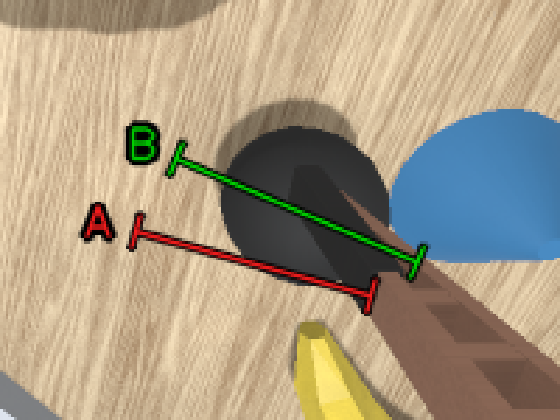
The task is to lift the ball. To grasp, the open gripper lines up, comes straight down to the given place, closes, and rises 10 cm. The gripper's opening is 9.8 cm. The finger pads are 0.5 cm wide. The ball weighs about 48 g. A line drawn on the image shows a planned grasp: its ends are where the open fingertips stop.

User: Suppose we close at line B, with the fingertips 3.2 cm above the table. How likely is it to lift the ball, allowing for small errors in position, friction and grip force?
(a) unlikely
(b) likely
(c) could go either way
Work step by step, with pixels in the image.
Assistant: Open fingertips: (176, 158) and (417, 262)
Way in: clear.
The fingers overlap it by 2.1 cm from their tips.
Width at the pads: 5.1 cm
Once gripped, the pads press on it about 10° from head-on.
Weight: about 48 g
Center of mass: (301, 204), 0.1 cm horizontally from the middle of where it's gripped
The pads can hold that.
Answer: b
